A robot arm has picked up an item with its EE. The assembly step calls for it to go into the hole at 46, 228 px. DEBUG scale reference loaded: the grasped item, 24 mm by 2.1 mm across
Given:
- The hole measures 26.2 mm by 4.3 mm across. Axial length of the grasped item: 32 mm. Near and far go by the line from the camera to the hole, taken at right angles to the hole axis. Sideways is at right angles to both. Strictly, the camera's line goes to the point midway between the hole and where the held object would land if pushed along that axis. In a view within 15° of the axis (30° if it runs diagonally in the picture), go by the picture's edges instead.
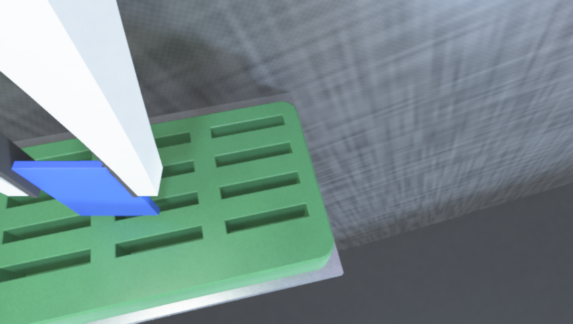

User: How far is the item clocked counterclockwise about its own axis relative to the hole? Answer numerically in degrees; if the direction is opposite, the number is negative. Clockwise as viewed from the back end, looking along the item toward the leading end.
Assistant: -13
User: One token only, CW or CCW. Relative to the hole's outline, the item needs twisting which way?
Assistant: CCW
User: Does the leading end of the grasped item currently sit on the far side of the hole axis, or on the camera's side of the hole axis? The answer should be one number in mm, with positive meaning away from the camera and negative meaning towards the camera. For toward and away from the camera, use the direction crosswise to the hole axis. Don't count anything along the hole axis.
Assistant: -18
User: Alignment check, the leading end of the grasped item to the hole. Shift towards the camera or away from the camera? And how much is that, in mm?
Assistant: 18 mm away
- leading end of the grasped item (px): (120, 212)
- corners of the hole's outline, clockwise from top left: (3, 230), (90, 212), (90, 225), (1, 243)
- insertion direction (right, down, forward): [0.00, 0.44, 0.90]
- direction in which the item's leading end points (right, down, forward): [0.01, 0.46, 0.89]
